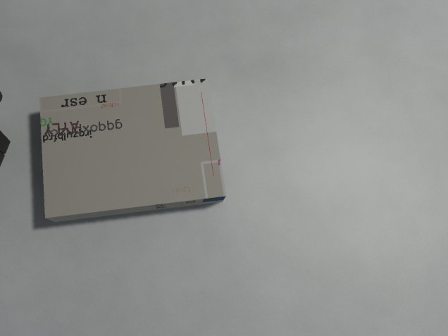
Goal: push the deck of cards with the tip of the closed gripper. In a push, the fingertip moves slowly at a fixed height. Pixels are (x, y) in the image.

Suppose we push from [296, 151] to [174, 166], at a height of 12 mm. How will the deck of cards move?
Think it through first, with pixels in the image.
In the image, it goes mostly left.
The center of mass is at [131, 150].
The push's line passes below the center of mass.
Pushing left, below the center of mass, turns it clockwise.
Answer: It slides, and turns clockwise by about 15° (seen from above).
